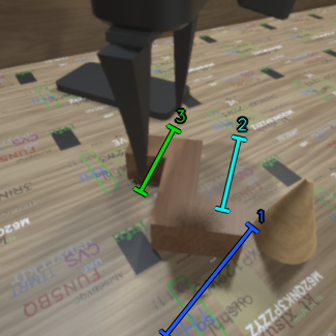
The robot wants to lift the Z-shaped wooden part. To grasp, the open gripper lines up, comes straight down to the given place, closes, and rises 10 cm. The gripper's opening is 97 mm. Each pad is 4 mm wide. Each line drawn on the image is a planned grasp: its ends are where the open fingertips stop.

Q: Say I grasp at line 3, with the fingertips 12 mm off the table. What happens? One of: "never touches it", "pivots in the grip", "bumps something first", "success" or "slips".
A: success
